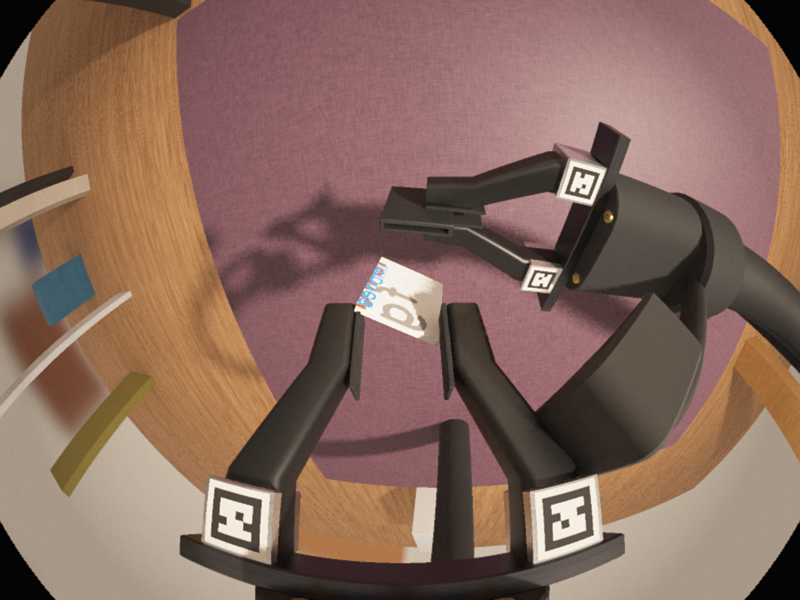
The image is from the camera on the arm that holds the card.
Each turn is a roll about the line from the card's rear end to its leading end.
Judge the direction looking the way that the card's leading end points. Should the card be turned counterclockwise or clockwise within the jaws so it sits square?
Counterclockwise
